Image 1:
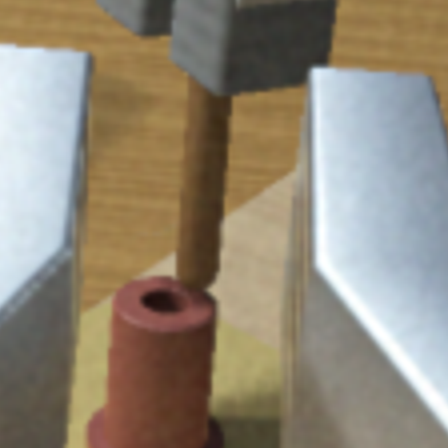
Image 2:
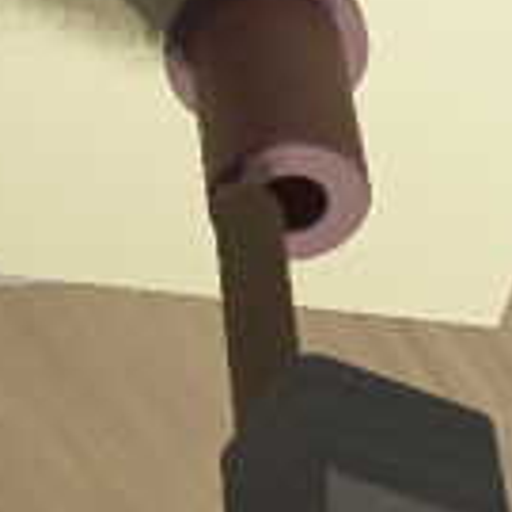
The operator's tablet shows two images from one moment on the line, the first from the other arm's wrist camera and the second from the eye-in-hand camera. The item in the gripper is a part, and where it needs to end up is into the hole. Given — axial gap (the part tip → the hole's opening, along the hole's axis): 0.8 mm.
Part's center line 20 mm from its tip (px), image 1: [207, 126]
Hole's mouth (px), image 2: [290, 205]
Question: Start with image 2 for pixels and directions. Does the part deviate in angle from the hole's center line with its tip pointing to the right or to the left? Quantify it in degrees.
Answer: Right, 1 deg
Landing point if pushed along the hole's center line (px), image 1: [195, 294]
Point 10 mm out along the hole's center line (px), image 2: [304, 300]
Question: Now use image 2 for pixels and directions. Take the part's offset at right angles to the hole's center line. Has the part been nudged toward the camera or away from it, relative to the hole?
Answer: Toward it
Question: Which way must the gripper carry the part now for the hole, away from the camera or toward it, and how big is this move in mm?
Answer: Away from the camera, 2.3 mm.
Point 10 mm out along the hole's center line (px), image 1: [172, 221]
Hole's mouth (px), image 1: [165, 300]
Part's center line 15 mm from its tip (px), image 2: [262, 345]
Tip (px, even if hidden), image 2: [245, 195]
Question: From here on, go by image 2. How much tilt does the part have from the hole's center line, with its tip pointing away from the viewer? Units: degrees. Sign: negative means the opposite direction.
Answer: -1
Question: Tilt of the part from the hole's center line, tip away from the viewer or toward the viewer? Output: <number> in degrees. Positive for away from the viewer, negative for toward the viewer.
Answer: -1
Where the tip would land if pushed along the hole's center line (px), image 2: [244, 187]
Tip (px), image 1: [196, 288]
